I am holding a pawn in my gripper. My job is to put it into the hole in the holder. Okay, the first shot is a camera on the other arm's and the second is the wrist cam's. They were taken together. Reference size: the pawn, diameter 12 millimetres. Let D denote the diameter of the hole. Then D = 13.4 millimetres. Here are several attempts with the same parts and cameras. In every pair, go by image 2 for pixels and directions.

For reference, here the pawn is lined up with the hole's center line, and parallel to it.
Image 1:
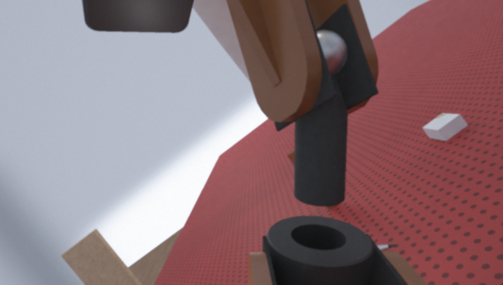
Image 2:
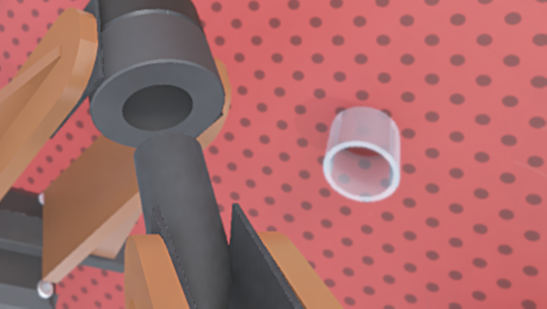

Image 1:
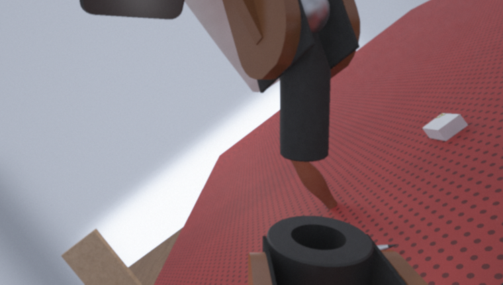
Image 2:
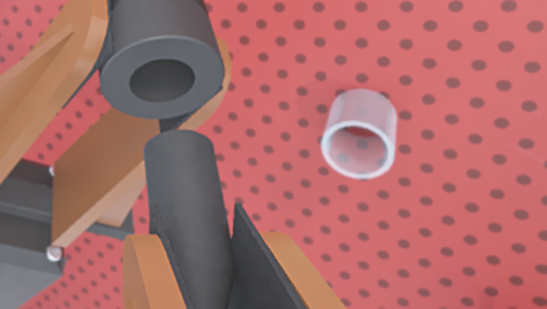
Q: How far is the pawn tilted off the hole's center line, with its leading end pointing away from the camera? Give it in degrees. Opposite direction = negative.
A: -2

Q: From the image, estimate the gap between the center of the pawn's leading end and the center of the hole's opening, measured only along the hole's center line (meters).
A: 0.0199 m

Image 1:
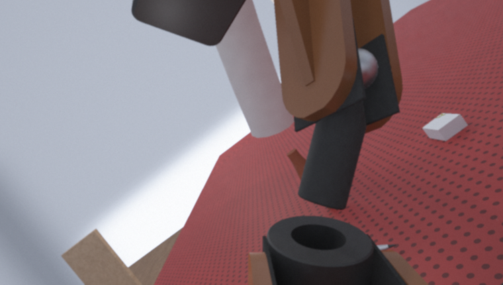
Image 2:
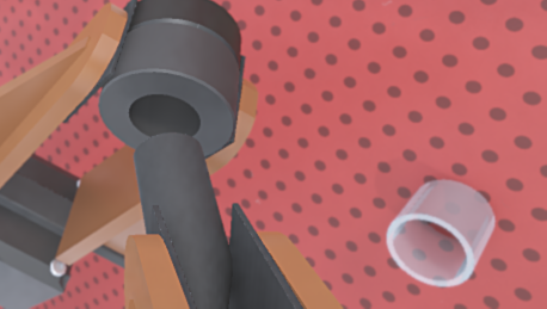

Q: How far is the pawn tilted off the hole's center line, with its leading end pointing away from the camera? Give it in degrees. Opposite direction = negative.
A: 1

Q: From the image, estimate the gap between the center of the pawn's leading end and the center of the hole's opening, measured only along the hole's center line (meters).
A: 0.0082 m

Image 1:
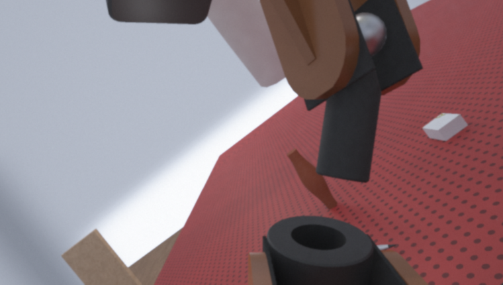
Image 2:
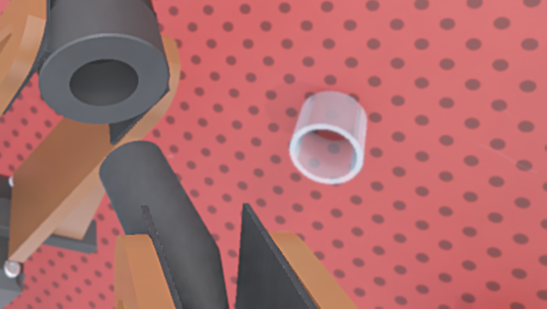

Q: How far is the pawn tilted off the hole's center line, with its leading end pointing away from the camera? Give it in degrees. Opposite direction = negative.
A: 3

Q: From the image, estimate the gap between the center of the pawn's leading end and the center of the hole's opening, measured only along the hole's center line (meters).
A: 0.0157 m

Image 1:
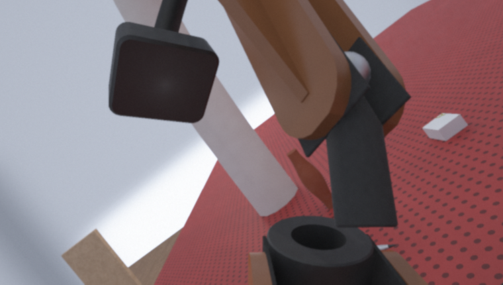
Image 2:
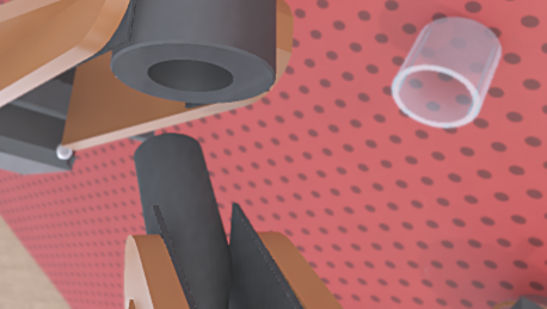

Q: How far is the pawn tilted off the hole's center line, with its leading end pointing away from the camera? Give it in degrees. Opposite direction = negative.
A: 22

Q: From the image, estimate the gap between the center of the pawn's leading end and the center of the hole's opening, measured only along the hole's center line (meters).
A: 0.0088 m

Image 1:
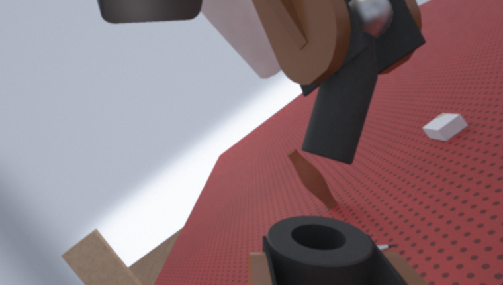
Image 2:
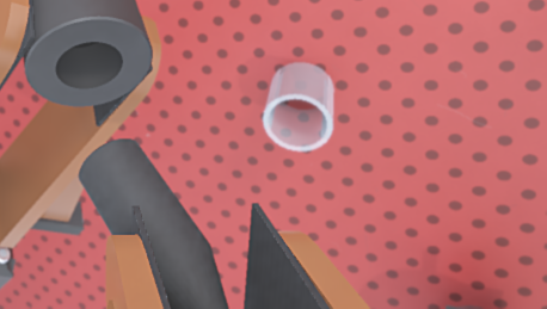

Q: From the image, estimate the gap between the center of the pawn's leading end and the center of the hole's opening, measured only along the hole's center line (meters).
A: 0.0206 m
